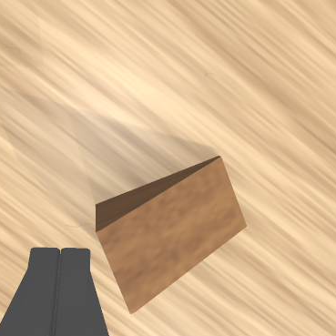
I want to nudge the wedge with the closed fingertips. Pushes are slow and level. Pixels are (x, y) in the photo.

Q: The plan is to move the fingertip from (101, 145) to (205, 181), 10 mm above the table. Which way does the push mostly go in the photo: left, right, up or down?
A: right

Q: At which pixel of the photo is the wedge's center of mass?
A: (157, 230)

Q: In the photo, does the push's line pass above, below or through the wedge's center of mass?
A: Above it

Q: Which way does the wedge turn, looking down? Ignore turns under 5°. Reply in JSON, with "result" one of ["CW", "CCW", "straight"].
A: {"result": "CW"}
